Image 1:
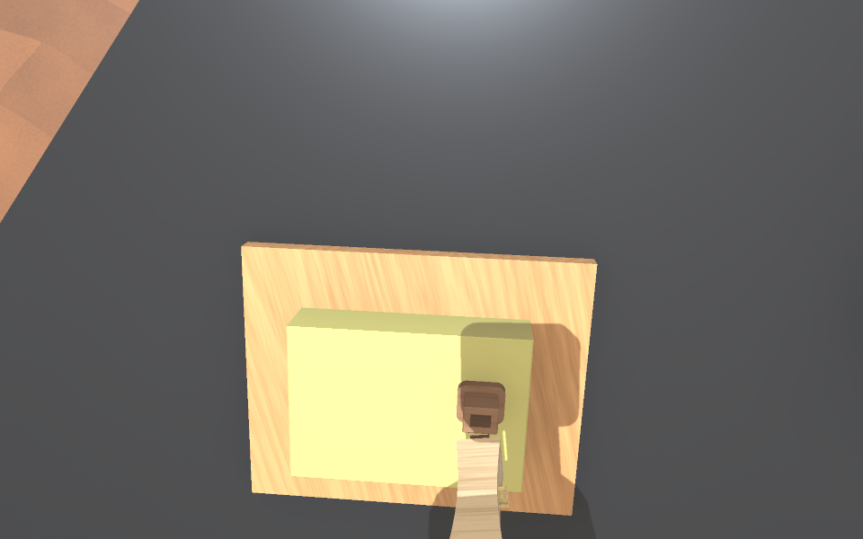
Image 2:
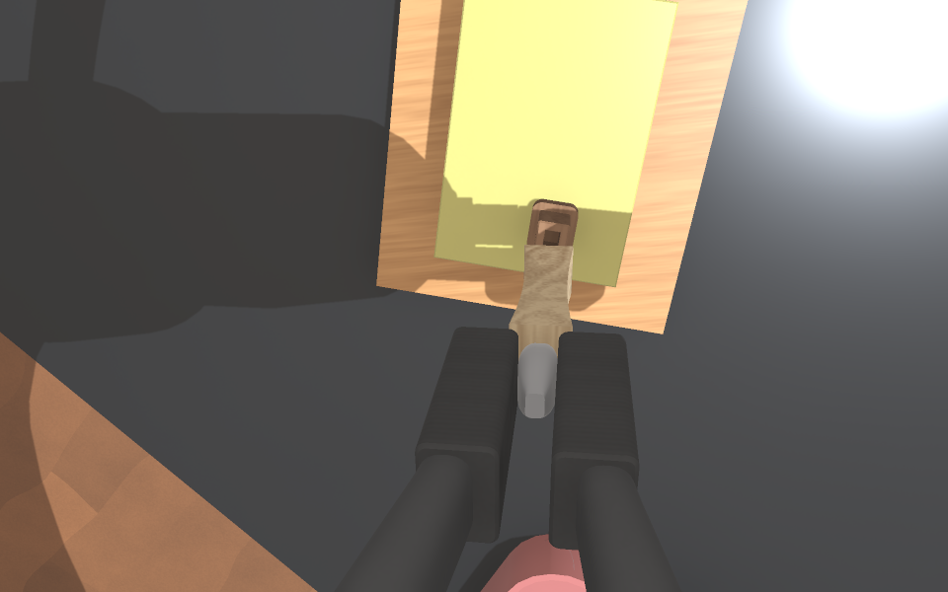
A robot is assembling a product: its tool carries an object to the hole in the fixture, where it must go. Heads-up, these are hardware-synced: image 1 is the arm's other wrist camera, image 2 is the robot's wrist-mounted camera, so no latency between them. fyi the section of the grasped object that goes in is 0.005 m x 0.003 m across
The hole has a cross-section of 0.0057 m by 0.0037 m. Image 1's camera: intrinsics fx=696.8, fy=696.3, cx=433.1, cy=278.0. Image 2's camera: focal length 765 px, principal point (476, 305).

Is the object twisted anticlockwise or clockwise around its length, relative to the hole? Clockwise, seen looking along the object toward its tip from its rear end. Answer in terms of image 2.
Anticlockwise

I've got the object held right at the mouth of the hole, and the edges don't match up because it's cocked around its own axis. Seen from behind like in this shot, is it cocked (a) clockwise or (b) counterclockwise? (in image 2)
b

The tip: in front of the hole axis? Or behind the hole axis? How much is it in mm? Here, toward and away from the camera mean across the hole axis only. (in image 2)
0 mm

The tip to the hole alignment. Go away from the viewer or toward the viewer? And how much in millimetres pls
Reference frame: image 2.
0 mm

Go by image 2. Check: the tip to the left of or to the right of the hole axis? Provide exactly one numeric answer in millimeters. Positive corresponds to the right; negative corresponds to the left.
0

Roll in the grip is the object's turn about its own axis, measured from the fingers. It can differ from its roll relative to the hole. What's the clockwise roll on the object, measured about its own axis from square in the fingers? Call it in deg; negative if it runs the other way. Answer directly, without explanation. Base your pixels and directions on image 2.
0.0
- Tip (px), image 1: (480, 439)
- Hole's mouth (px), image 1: (480, 421)
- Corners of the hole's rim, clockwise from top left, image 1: (470, 414), (491, 415), (490, 428), (469, 426)
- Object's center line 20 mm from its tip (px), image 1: (479, 482)
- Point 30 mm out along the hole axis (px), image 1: (479, 481)
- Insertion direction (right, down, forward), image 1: [0.07, -0.27, 0.96]
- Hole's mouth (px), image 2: (551, 242)
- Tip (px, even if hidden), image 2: (549, 255)
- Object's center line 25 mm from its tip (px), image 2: (545, 295)
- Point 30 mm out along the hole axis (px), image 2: (546, 286)
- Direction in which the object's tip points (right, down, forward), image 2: [0.12, -0.38, 0.92]
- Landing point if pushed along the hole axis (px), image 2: (550, 242)
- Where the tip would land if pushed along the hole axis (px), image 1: (480, 421)
